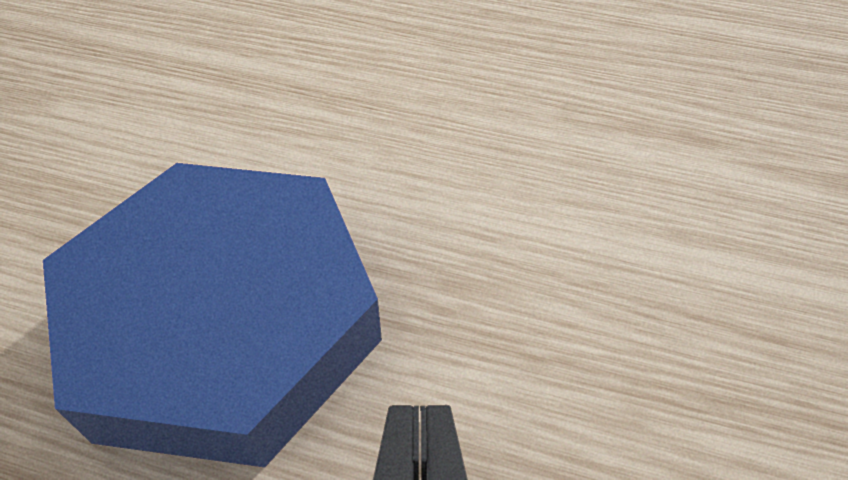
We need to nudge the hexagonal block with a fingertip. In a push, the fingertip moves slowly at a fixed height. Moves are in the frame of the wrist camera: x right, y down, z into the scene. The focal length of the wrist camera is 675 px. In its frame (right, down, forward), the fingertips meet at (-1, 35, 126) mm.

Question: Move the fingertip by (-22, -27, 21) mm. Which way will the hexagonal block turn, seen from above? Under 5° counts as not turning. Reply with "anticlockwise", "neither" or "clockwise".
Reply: anticlockwise

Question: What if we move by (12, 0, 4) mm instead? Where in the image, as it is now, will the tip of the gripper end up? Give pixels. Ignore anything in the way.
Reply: (481, 422)

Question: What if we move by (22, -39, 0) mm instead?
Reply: (535, 221)

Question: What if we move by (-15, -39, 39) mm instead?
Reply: (360, 223)

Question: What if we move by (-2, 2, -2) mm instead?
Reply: (408, 441)
